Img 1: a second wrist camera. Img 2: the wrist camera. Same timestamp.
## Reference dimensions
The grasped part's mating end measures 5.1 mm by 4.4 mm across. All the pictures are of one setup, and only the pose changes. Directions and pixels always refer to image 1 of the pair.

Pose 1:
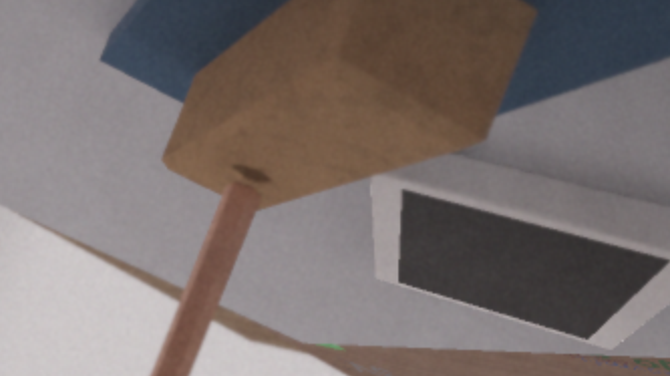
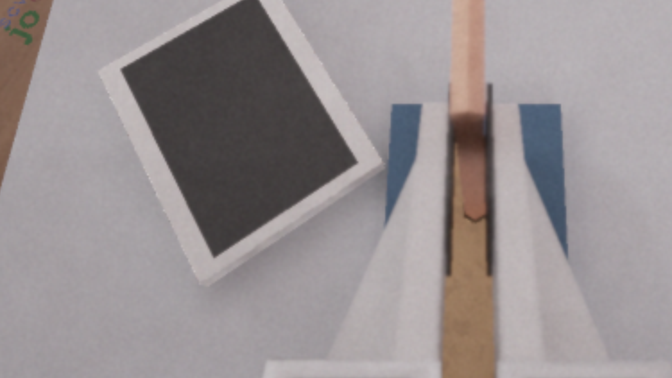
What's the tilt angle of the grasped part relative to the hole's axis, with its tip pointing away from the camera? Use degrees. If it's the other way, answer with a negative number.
0
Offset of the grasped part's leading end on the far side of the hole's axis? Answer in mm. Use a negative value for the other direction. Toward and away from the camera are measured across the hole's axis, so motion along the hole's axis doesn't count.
0.0
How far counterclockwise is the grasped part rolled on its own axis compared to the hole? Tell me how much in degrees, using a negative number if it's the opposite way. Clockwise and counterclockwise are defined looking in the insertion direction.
0
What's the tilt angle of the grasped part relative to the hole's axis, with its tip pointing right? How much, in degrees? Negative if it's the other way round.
0
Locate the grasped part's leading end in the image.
(244, 189)

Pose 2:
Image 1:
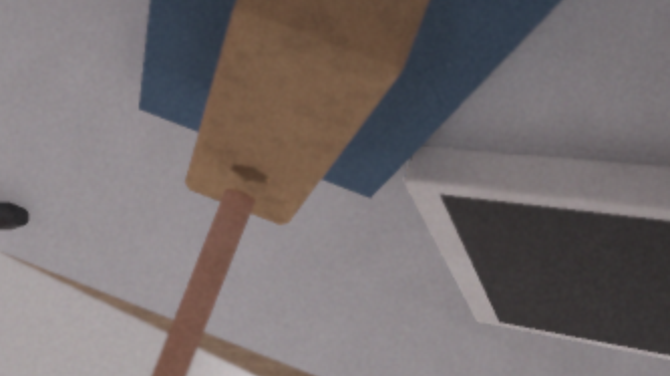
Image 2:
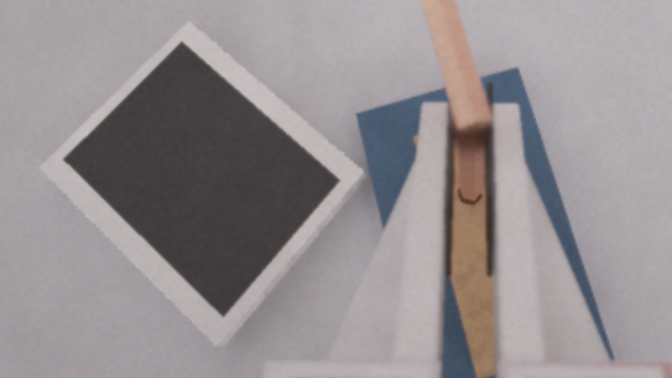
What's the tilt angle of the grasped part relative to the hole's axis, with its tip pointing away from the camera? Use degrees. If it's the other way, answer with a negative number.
0
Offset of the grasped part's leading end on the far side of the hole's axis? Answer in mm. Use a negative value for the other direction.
0.2
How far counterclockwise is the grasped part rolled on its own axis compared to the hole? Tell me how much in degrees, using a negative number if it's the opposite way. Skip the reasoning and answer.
0
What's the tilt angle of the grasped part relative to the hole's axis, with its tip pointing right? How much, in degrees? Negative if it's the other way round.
0
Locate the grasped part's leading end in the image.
(239, 196)

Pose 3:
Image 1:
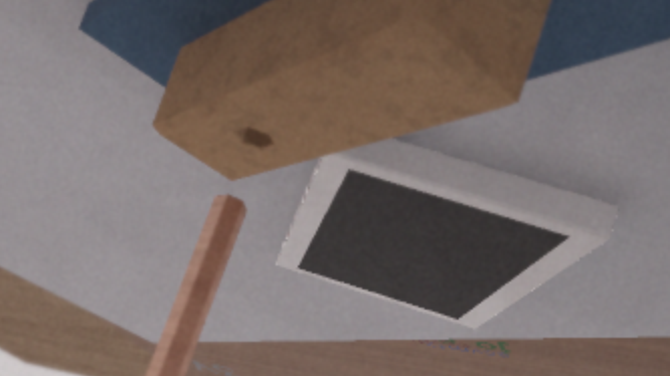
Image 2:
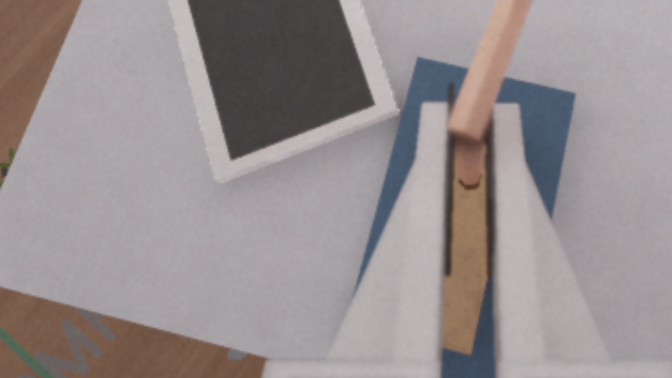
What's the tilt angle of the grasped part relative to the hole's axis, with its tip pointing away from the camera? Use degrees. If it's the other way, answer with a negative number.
1
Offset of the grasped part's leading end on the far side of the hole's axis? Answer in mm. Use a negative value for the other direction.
0.0
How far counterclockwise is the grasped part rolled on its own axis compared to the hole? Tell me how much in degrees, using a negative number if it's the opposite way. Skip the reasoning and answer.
-8
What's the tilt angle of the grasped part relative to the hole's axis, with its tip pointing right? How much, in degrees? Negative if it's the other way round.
1
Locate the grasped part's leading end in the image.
(231, 201)

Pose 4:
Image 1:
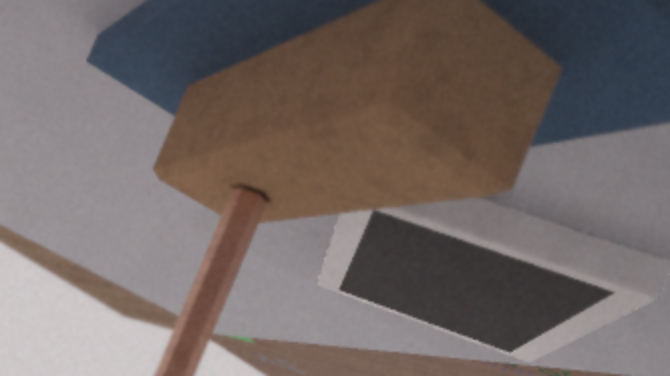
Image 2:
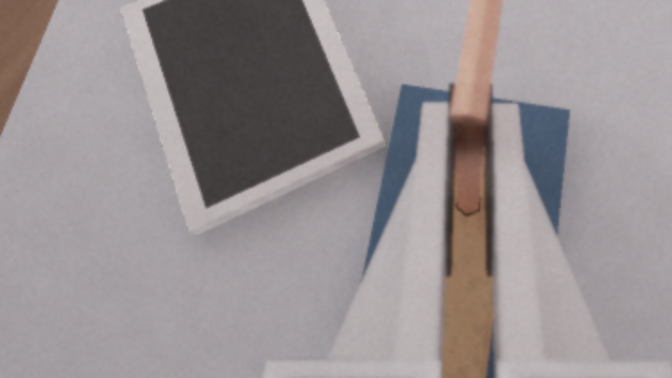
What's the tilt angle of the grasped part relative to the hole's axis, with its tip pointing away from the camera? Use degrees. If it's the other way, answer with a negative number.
0
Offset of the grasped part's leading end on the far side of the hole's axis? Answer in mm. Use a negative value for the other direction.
0.0
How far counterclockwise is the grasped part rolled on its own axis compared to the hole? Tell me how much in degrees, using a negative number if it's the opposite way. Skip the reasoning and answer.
0
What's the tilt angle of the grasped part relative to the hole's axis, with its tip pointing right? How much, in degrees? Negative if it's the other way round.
0
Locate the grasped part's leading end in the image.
(250, 194)

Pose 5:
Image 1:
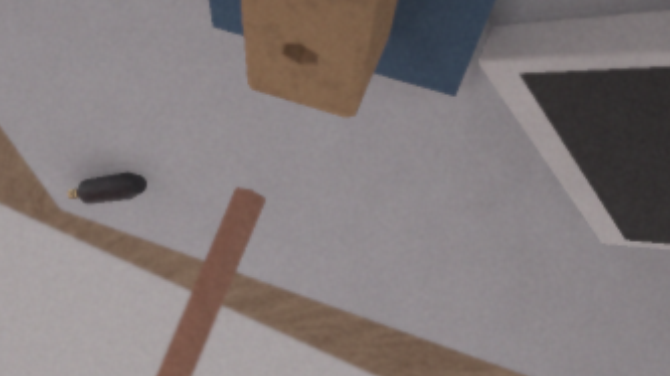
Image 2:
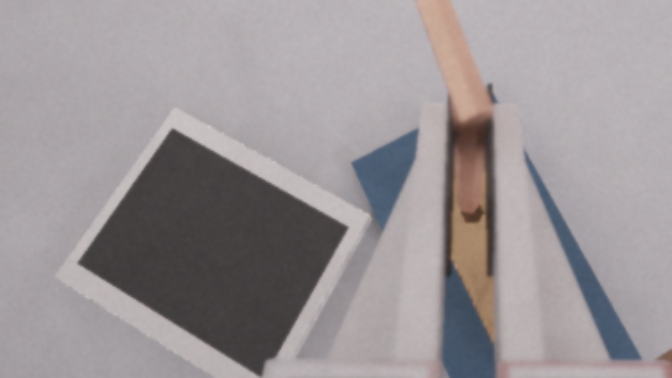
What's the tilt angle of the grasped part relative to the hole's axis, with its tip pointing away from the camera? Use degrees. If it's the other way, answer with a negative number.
0
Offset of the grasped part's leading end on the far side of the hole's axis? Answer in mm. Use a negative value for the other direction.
-0.8
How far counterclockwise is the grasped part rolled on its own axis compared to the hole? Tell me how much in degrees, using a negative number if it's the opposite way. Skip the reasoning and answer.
-8
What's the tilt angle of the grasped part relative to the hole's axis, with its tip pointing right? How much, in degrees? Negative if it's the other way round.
0
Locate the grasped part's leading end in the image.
(250, 194)
